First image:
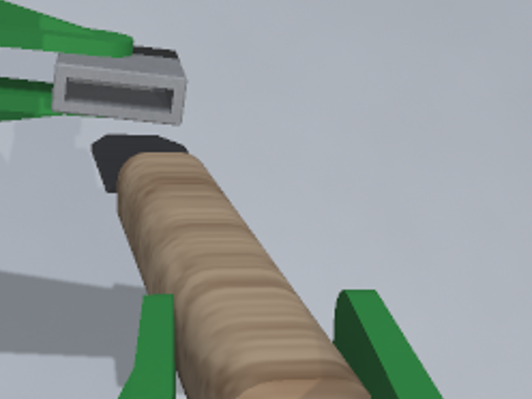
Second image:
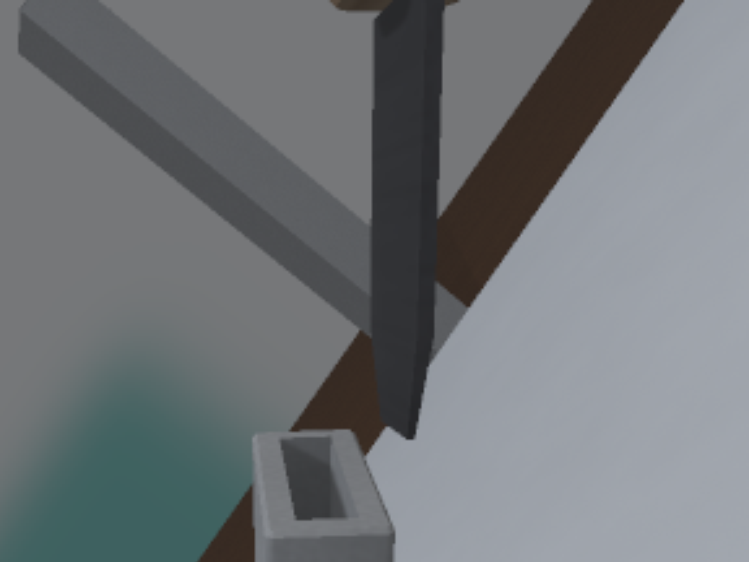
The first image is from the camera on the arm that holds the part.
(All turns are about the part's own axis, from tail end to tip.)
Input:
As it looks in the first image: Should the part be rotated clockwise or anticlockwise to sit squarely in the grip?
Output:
Anticlockwise
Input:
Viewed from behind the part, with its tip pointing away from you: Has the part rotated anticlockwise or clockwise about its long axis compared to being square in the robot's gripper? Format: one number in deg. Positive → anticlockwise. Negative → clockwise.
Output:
-6
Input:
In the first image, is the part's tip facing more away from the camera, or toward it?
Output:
Away
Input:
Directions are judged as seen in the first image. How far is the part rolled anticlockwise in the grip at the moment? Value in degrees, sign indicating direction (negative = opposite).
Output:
-6
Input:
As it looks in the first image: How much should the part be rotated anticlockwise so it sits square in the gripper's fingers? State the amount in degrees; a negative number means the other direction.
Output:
6
